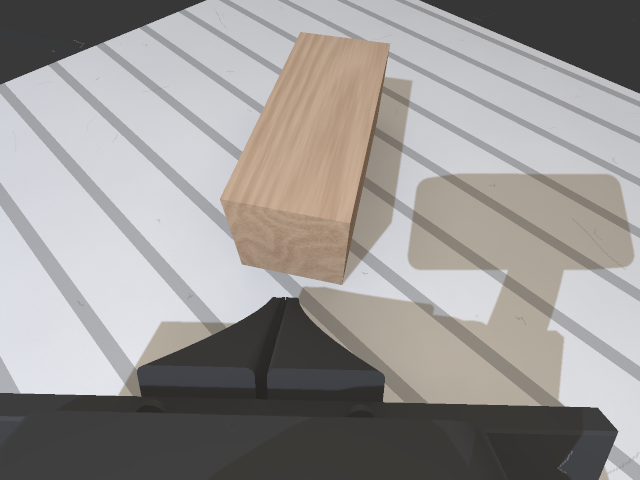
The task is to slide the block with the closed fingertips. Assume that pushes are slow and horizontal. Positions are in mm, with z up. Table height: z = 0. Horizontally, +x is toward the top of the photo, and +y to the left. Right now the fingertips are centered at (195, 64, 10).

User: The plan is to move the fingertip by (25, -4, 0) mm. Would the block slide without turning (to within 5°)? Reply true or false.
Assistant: true
